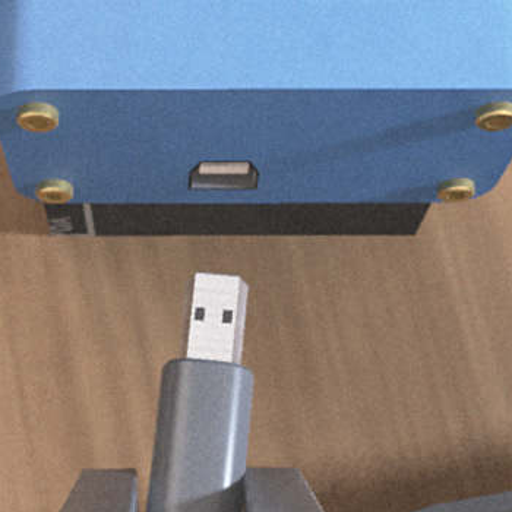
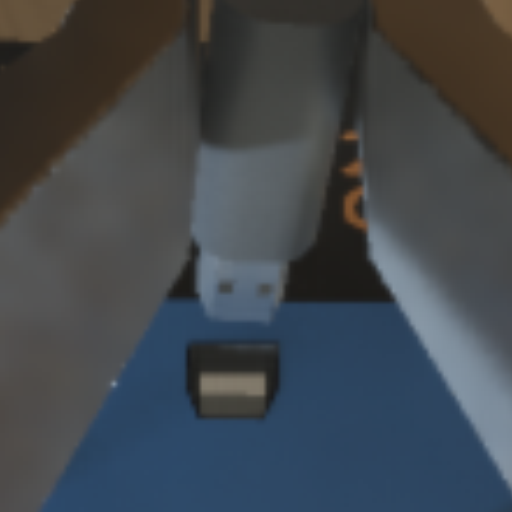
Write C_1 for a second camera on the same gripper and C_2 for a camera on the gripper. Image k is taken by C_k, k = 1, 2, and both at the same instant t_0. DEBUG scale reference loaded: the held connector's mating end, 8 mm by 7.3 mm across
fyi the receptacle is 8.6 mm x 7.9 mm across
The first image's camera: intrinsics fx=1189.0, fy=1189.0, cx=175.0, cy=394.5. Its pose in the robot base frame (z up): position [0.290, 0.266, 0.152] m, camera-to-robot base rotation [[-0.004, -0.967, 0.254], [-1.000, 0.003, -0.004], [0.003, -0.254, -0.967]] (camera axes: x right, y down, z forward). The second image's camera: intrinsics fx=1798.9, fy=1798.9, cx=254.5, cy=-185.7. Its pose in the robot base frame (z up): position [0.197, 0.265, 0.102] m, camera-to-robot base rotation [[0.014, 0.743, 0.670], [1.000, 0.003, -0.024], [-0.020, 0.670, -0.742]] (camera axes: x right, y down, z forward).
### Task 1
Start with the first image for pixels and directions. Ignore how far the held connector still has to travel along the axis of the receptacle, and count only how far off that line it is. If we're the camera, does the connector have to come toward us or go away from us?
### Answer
toward us
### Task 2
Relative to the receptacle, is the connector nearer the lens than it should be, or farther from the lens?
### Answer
Farther
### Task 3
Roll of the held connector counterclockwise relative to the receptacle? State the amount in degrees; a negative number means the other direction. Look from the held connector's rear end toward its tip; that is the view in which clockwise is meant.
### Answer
1
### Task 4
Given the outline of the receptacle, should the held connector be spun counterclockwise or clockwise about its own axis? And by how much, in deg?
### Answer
1 degree clockwise
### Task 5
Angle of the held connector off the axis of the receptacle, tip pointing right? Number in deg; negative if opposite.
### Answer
6
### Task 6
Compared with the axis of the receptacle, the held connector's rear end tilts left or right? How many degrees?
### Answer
6 degrees left
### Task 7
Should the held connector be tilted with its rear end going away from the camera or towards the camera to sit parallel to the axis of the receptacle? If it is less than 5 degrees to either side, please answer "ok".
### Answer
ok
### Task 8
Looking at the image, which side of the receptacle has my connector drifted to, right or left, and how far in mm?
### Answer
Left, 1.1 mm
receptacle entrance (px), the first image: (224, 175)
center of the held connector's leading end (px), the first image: (217, 283)
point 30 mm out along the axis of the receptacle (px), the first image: (227, 393)
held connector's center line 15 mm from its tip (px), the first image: (205, 393)
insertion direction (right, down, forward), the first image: [0.00, -0.97, 0.25]
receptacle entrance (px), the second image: (232, 380)
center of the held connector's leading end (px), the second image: (240, 288)
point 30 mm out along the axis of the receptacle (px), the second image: (224, 199)
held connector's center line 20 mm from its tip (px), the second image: (261, 161)
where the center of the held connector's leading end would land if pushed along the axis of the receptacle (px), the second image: (243, 372)
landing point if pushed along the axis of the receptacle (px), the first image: (215, 178)
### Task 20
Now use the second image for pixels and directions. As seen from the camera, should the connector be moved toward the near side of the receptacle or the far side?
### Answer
near
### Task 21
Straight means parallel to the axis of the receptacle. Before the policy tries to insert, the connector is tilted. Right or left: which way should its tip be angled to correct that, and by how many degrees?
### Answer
Right, 6 degrees
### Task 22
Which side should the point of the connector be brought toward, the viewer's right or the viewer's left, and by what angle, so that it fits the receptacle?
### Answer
The viewer's right, 6°
